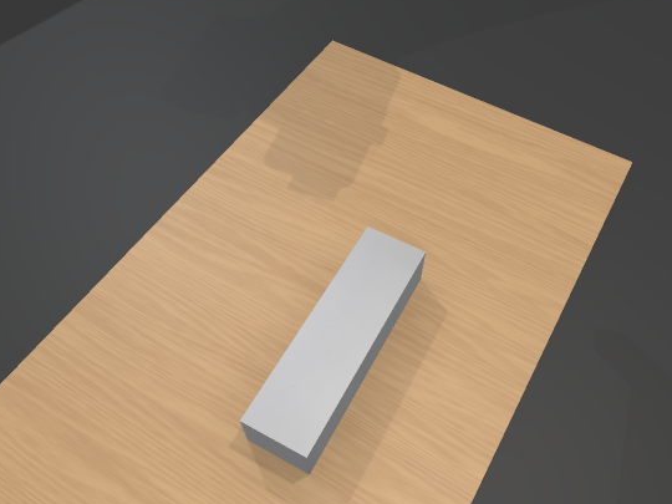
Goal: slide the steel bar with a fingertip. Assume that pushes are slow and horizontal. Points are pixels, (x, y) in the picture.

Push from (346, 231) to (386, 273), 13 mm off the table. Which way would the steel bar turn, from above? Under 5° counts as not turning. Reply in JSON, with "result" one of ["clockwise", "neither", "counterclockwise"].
{"result": "clockwise"}
